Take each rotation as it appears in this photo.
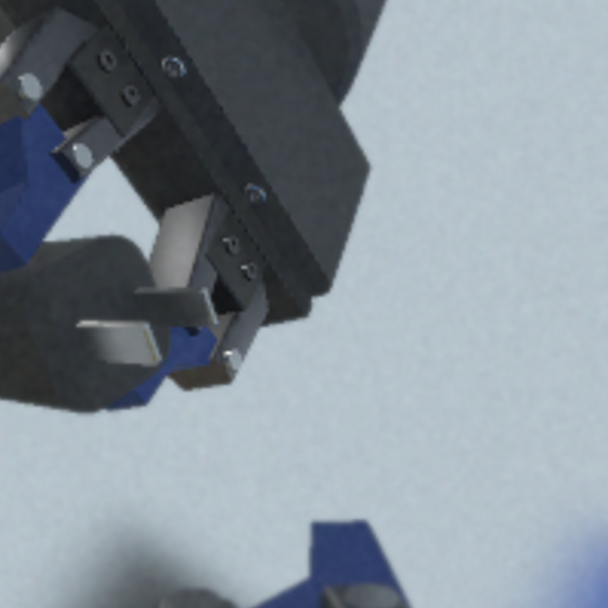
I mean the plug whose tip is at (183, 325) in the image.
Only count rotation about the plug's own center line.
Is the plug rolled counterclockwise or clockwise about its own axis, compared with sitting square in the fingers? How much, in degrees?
Clockwise, 20°

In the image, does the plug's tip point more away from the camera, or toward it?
Toward
